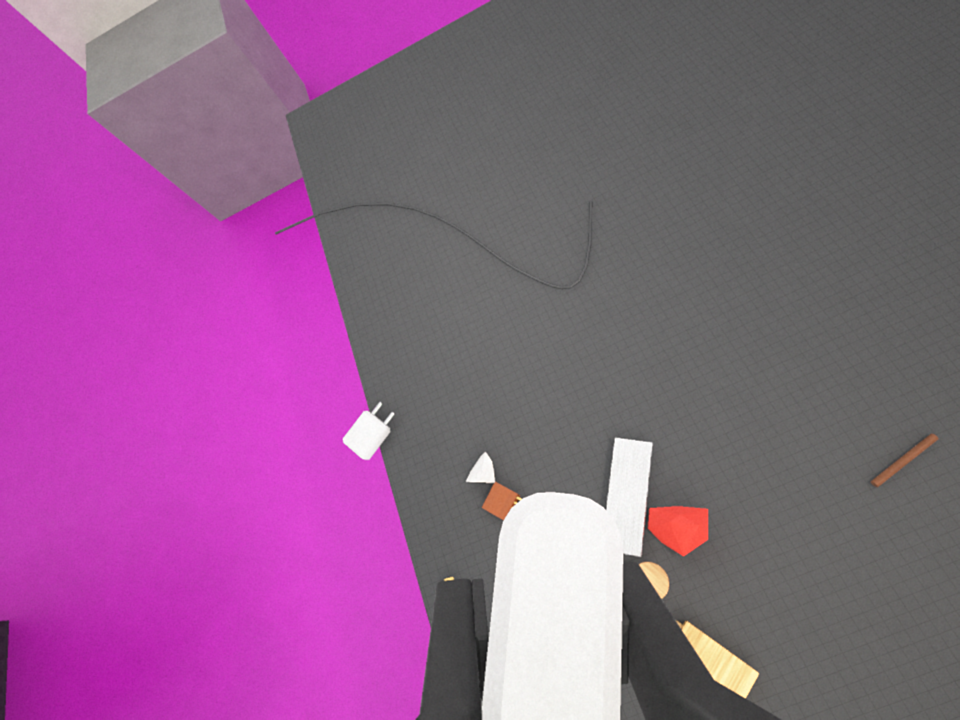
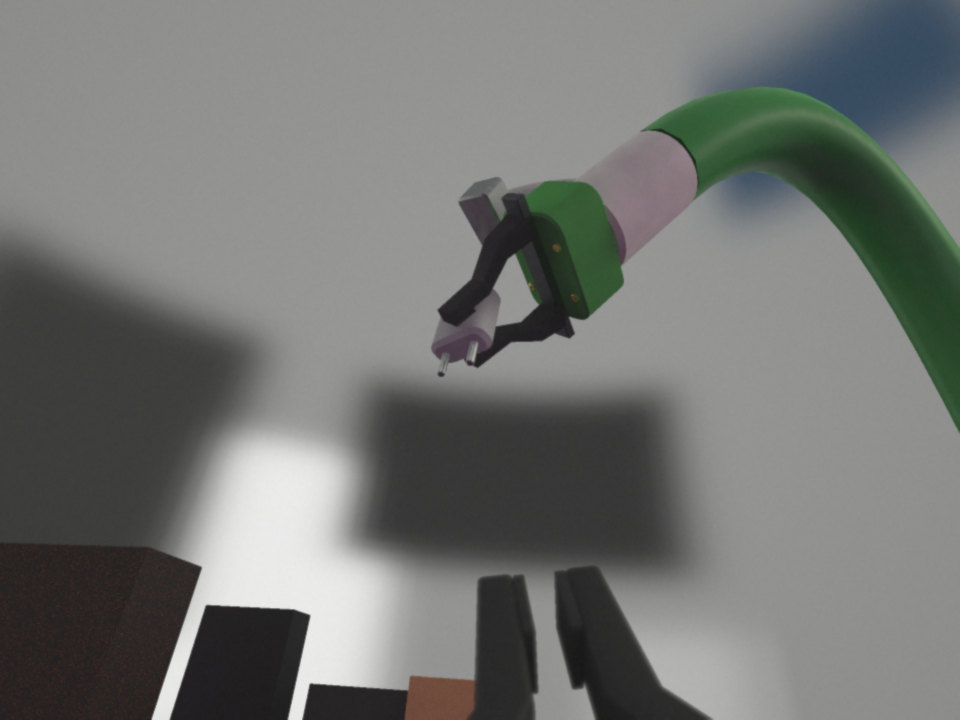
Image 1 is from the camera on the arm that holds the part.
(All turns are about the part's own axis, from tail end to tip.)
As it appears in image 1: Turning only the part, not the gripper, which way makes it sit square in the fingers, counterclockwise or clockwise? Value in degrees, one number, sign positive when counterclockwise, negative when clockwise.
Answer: 12.0
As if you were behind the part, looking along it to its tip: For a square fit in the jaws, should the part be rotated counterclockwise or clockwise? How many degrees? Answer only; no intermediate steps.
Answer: counterclockwise, 12.0°
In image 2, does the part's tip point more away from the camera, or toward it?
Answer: toward
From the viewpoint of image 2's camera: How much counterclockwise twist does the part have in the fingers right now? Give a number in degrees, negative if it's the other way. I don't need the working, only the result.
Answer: 12.0
